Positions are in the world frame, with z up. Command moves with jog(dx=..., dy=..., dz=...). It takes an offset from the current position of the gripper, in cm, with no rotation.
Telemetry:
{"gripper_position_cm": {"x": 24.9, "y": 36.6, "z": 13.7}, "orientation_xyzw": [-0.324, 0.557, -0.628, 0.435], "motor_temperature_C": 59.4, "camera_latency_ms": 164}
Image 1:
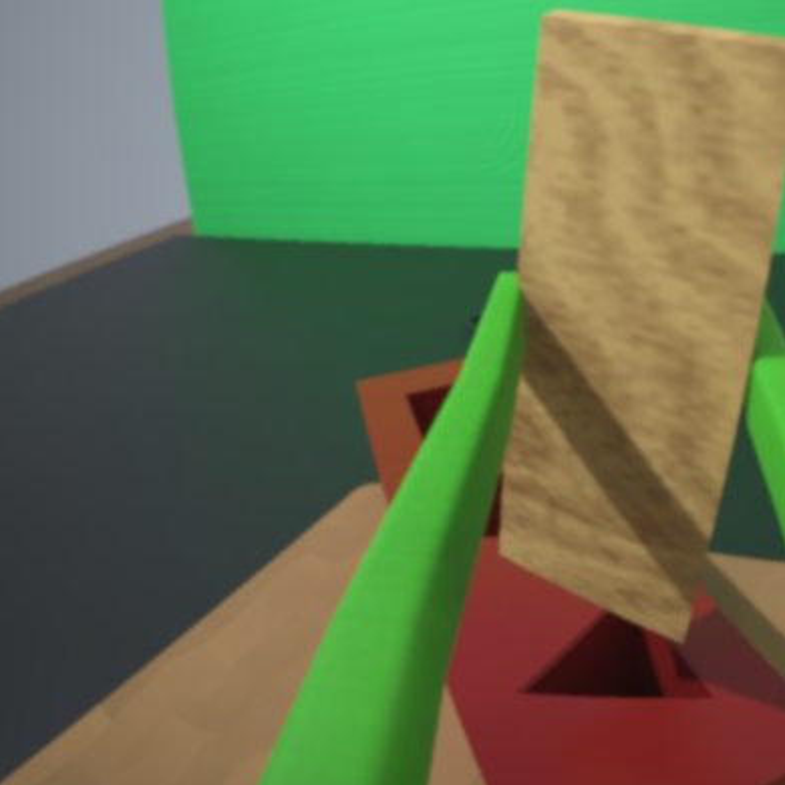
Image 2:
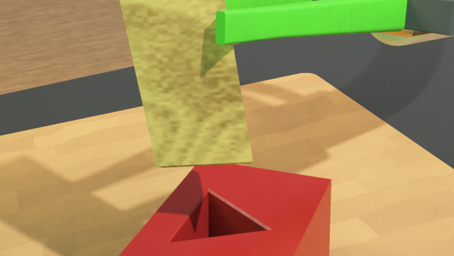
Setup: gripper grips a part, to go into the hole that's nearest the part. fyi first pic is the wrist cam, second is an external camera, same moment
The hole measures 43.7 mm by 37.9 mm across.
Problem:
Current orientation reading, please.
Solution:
[-0.324, 0.557, -0.628, 0.435]
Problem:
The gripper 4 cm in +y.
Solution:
jog(dx=0.0, dy=4.0, dz=0.0)
